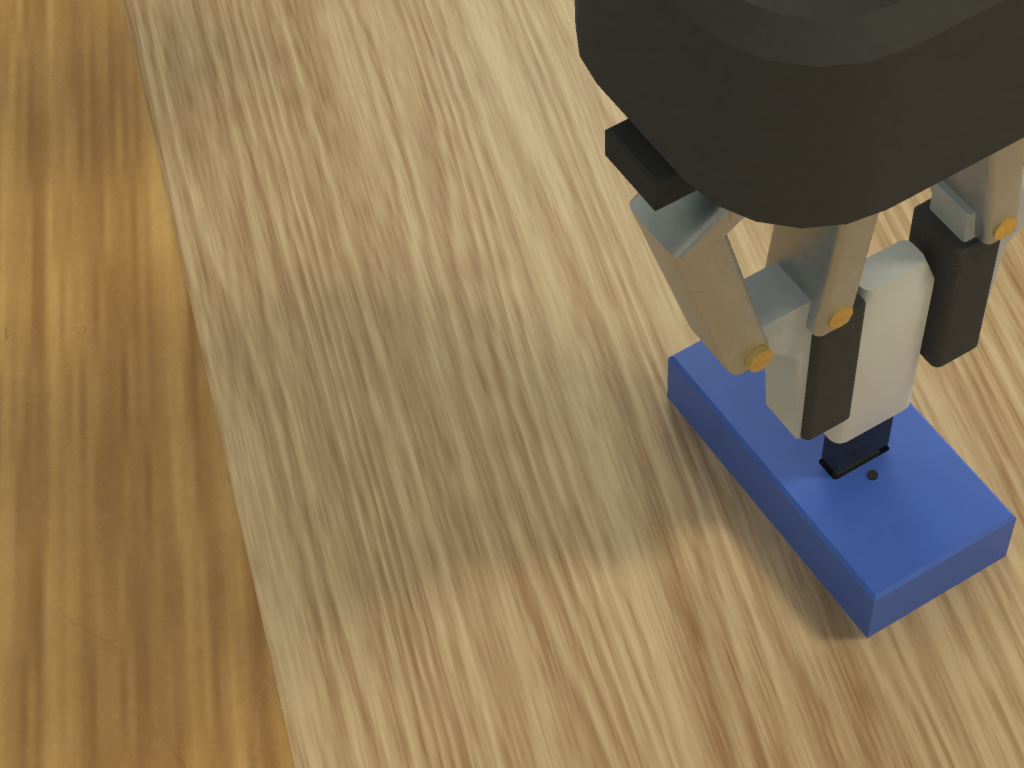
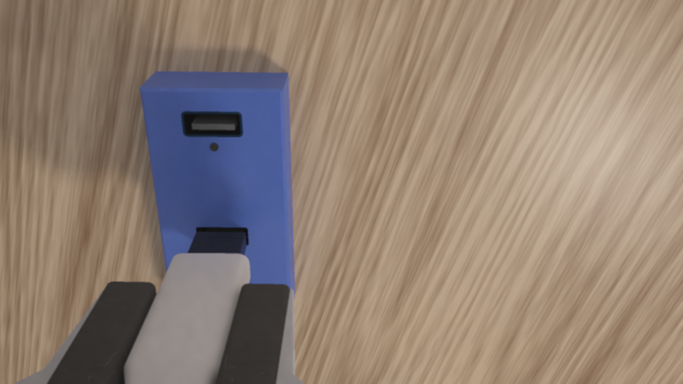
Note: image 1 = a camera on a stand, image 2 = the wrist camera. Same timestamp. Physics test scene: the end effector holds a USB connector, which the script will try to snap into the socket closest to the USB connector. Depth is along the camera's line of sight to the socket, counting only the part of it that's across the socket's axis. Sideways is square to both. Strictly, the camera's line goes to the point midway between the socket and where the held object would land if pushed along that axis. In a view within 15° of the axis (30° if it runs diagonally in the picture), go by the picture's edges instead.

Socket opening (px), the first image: [854, 454]
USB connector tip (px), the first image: [854, 450]
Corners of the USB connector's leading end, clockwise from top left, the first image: [820, 456], [873, 427], [889, 444], [835, 473]
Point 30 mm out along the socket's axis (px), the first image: [869, 355]
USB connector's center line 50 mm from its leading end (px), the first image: [885, 275]
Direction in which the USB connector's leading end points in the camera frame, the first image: [0.03, 0.59, 0.81]
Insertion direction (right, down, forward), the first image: [0.04, 0.59, 0.81]
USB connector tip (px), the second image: [221, 239]
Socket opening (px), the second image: [222, 236]
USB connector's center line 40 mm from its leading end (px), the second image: [183, 352]
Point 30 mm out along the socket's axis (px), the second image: [195, 313]
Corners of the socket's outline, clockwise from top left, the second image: [195, 226], [247, 227], [249, 245], [197, 245]
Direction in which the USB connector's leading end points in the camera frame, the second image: [0.00, -0.45, 0.89]
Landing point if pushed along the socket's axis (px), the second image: [222, 236]
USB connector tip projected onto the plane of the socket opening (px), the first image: [854, 455]
